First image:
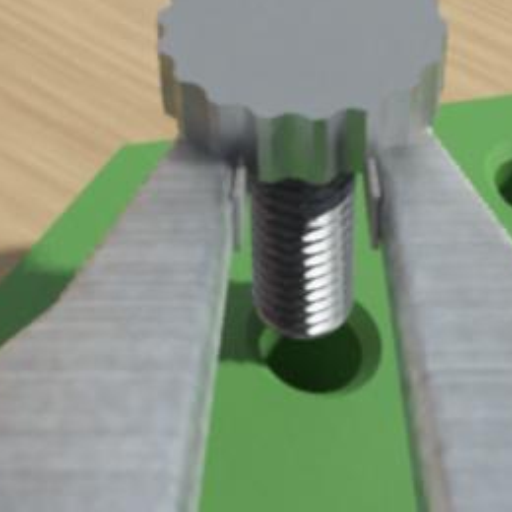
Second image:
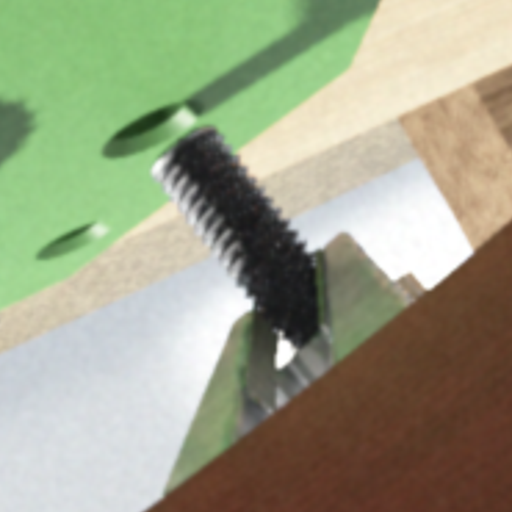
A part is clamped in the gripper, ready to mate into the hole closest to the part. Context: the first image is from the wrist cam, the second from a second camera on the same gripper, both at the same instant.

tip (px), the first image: (303, 299)
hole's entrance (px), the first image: (314, 337)
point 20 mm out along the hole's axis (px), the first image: (356, 193)
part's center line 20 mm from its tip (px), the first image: (302, 149)
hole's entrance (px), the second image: (153, 130)
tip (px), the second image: (183, 149)
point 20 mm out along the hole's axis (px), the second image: (228, 280)
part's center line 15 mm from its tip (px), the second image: (259, 248)
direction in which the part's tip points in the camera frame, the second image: [-0.61, -0.75, 0.24]
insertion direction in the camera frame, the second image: [-0.46, -0.86, 0.21]
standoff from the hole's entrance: 3.6 mm
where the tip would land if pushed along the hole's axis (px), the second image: (170, 123)
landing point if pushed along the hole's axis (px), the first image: (296, 323)

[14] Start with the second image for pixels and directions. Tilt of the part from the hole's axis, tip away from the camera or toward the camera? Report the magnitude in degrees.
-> 4° away

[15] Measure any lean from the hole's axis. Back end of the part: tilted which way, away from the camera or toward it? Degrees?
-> Toward the camera, 4°

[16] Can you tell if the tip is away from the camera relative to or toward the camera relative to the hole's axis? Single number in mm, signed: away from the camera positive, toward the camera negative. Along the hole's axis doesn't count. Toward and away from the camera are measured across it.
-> 0.8

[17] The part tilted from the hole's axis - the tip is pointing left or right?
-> left

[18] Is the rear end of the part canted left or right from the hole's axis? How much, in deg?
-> 10° right

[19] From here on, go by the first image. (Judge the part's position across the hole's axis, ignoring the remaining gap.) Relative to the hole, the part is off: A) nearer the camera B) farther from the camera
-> B

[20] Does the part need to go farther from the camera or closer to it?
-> Closer to the camera, by 0.9 mm.
